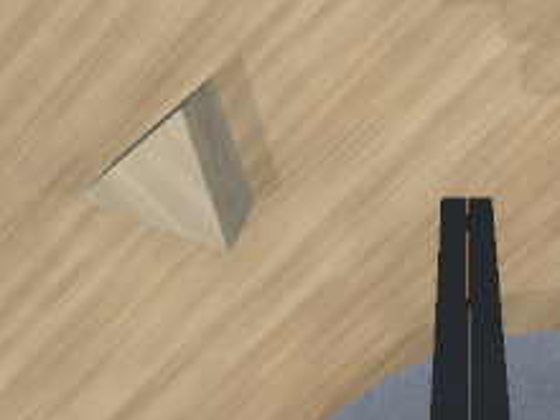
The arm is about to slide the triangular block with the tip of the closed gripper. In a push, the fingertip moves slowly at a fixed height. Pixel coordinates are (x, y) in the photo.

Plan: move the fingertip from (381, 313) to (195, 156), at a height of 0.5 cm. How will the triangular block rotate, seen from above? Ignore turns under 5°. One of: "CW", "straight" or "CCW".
CW
